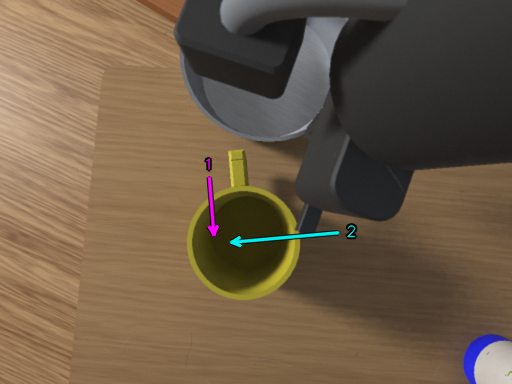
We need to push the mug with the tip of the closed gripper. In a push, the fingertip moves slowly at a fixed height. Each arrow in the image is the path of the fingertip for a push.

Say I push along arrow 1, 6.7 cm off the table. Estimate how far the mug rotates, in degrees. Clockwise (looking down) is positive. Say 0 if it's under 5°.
-37
